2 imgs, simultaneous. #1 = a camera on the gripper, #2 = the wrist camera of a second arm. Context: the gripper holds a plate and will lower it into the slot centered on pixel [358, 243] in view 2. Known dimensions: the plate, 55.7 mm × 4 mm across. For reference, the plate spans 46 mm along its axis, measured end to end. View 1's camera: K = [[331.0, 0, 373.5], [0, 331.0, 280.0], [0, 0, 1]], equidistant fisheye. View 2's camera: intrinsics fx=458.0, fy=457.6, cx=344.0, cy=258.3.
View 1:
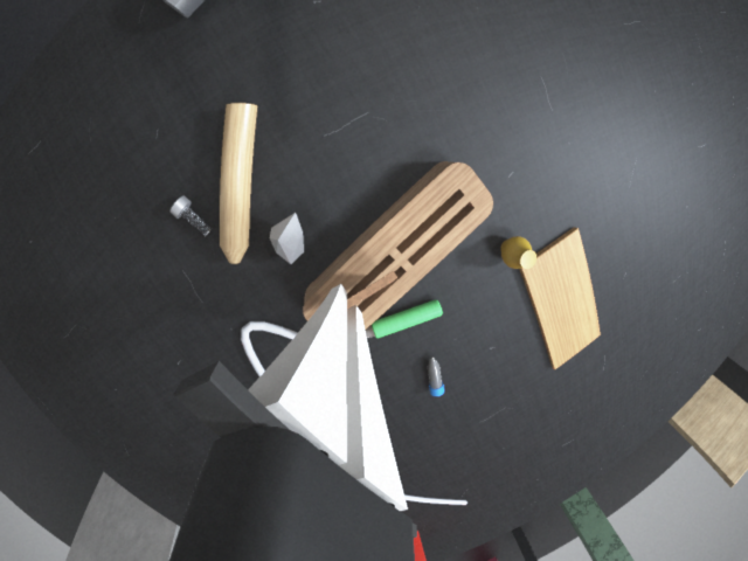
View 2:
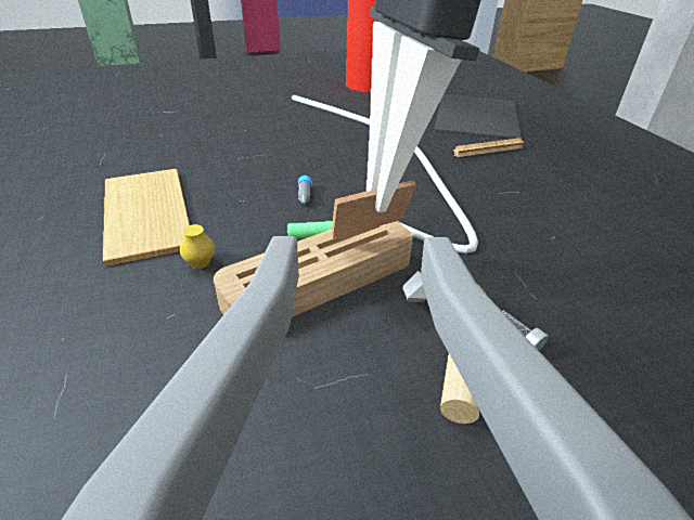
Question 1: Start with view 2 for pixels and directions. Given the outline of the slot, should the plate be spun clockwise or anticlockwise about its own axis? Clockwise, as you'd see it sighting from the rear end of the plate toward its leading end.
anticlockwise
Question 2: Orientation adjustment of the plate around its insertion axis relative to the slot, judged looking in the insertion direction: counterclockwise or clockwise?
counterclockwise
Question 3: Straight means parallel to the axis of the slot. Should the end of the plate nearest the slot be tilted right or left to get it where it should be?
right
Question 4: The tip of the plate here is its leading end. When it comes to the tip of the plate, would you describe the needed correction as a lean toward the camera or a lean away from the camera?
Toward
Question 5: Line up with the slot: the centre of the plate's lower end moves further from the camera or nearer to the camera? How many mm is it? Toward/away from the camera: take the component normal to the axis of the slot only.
nearer, 4.8 mm
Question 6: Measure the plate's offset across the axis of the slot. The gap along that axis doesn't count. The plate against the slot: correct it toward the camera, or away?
toward the camera
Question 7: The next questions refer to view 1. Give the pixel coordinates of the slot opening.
(360, 286)
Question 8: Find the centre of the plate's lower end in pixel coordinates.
(354, 301)
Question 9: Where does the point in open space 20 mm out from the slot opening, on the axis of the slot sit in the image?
(364, 299)
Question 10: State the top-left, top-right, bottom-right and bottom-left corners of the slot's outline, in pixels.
(327, 311), (389, 253), (395, 260), (333, 317)
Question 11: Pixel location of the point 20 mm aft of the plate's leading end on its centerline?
(352, 302)
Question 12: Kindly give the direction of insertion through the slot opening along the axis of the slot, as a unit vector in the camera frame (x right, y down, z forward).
[-0.14, -0.37, 0.92]
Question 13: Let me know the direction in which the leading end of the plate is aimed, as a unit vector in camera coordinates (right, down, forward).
[0.01, 0.05, 1.00]
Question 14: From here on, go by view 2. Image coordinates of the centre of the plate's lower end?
(367, 226)
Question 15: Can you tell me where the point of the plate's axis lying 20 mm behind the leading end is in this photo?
(371, 212)
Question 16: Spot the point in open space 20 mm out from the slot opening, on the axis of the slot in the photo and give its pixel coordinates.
(359, 220)
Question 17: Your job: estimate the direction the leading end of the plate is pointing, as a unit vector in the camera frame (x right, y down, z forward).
[-0.08, 0.44, 0.89]
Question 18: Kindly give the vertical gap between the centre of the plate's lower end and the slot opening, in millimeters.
11.8 mm
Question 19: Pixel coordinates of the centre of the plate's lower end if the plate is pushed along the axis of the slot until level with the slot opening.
(366, 239)
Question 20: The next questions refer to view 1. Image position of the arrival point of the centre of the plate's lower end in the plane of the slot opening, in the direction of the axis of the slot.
(353, 294)
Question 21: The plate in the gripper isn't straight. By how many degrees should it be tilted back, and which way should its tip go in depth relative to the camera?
25.6°, tip toward the camera
